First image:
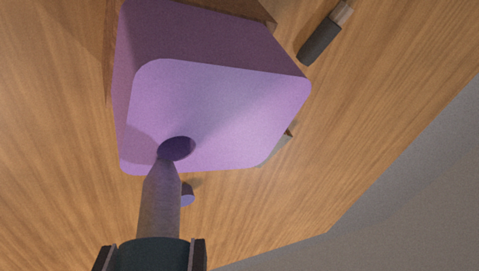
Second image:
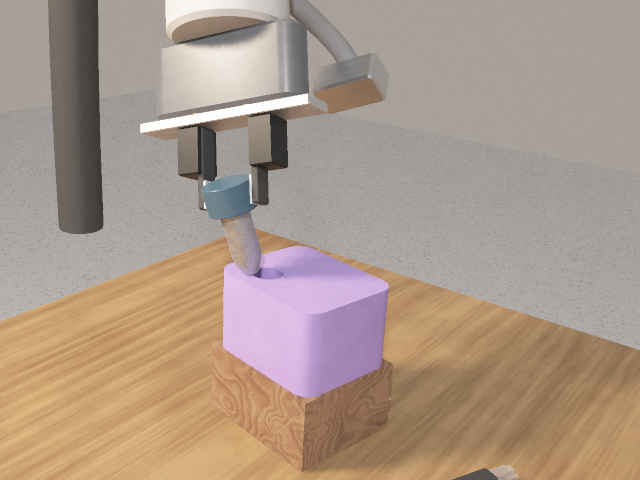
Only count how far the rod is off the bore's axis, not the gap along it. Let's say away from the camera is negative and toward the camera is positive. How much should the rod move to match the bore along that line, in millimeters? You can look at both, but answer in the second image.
-2 mm
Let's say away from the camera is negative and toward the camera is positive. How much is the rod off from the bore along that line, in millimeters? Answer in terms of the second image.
+2 mm
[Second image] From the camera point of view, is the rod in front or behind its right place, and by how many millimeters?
In front, 2 mm
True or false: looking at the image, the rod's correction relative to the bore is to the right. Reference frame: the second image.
True
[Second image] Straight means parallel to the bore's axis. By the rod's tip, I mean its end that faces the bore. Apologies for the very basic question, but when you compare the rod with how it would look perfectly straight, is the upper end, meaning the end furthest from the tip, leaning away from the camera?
Yes
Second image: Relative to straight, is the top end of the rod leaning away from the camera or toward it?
It leans 3 degrees away from the camera.
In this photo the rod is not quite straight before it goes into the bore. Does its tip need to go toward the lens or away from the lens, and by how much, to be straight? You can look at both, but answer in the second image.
Away from the lens, 3°
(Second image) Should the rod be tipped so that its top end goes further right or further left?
right
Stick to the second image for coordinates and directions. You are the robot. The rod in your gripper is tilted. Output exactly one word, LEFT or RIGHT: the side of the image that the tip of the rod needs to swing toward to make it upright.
LEFT
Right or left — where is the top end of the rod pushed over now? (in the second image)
It is pushed over to the left.
